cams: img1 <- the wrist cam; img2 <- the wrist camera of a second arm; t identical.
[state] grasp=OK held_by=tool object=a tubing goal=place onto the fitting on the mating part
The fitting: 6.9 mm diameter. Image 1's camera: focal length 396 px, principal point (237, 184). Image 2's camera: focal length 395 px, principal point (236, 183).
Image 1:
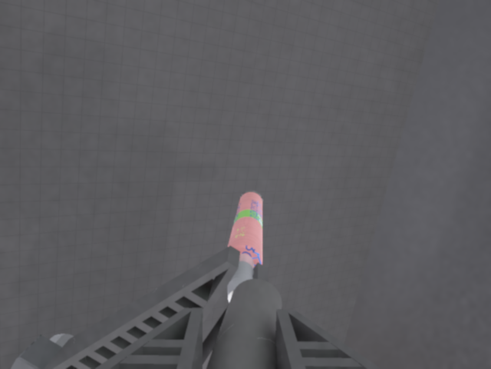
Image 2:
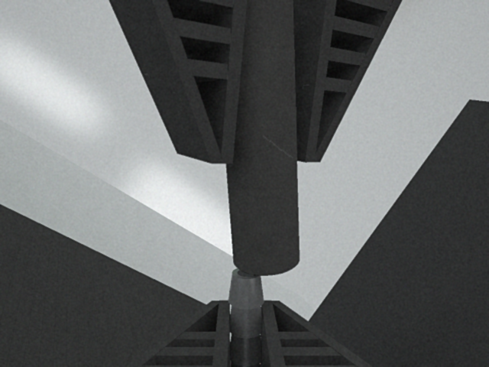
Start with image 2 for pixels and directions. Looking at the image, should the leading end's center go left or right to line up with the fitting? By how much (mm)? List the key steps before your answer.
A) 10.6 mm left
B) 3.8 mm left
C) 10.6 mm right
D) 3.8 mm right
Leading end at (266, 260), fitting at (246, 272)
Gap along the axis ≈ 1.5 mm
Pushed straight on, it lands at (266, 267)
Its miss has a component of 19.8 px right
Scale that way ≈ 5.25 px/mm
Offset = 19.8 / 5.25 = 3.8 mm
=> B
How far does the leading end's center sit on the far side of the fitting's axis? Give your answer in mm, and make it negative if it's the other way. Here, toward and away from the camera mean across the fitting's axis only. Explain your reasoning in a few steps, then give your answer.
Image 2: leading end at (266, 260), fitting at (246, 272)
Image 1: leading end at (256, 302), fitting at (238, 298)
Let g be the gap along the axis, d the offset away from image 2's camera, and s the offset to the right in image 2
s ≈ 3.8 mm
In image 2 it looks 2.4 mm out along the axis: 0.91 g + 0.42 d - 0.01 s = 2.4
In image 1 it looks 0.2 mm out along the axis: 0.45 g - 0.79 d + 0.42 s = 0.2
Solving: g = 1.5 mm, d = 2.6 mm
=> +2.6
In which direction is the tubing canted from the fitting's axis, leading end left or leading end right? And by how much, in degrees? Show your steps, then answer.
Leading end at (266, 260)
30 mm back along its center line: (258, 102)
If it were straight, that would be at (269, 101)
The difference has a component of 11.2 px left
At about 5.73 px/mm, that's 11.2 / 5.73 = 2.0 mm
Its tail end leans asin(2.0 / 30) = 4° that way, so its leading end points right
=> 4 degrees right
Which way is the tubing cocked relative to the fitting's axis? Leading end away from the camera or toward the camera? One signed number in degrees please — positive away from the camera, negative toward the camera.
+3
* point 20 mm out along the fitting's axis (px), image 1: (232, 343)
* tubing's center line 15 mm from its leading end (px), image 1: (249, 335)
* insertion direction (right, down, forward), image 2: [0.00, 0.98, 0.21]
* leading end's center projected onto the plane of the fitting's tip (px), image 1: (256, 299)
